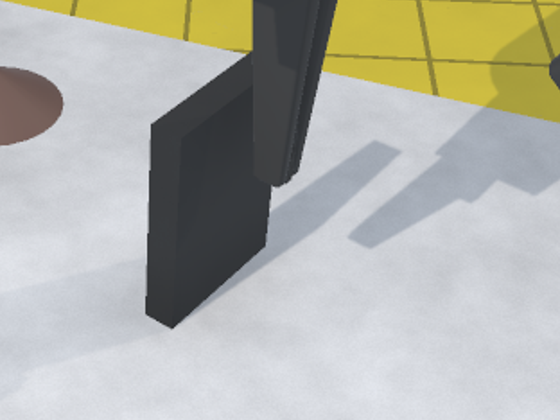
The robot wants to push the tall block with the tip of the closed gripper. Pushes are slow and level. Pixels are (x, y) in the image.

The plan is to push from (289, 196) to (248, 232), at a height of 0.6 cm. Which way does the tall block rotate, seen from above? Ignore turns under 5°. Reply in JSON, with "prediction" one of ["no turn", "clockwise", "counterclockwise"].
{"prediction": "no turn"}
